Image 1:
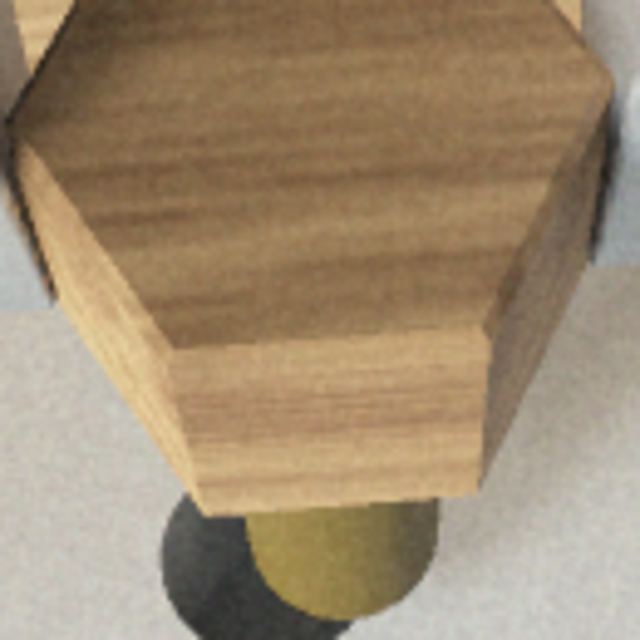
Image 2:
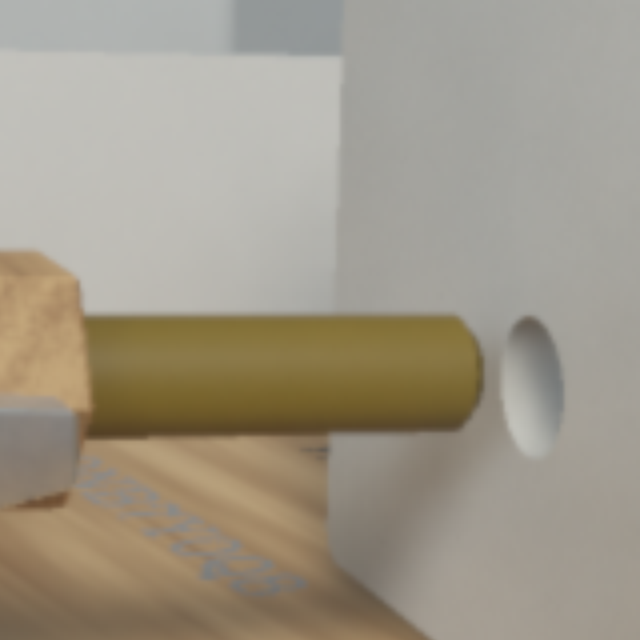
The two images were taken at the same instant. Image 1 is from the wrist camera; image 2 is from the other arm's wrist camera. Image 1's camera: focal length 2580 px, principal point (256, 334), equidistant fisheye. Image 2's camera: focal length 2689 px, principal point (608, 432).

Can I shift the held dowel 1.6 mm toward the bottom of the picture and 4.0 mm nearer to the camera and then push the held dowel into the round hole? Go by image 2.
No. Swing the held dowel's back end 3° toward the bottom of the picture, pivoting on its leading end. Then make that move, and slide it straight in.
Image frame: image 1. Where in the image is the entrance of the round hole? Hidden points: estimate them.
(269, 556)
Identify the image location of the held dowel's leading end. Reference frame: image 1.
(344, 534)
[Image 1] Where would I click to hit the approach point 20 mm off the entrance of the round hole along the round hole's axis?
(247, 425)
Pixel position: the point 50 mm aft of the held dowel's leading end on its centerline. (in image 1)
(312, 145)
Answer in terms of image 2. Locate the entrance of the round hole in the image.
(531, 387)
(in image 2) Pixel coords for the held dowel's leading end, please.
(466, 373)
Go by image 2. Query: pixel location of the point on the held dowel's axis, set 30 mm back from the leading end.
(127, 376)
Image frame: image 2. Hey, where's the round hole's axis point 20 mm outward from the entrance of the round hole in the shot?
(311, 402)
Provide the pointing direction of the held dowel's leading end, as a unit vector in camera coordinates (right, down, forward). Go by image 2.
[0.88, -0.02, 0.47]
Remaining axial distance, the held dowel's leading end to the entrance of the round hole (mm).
4.2 mm
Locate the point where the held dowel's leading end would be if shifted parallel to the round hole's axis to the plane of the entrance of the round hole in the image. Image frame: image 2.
(510, 370)
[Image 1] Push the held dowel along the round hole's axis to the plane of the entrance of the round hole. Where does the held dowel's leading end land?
(346, 559)
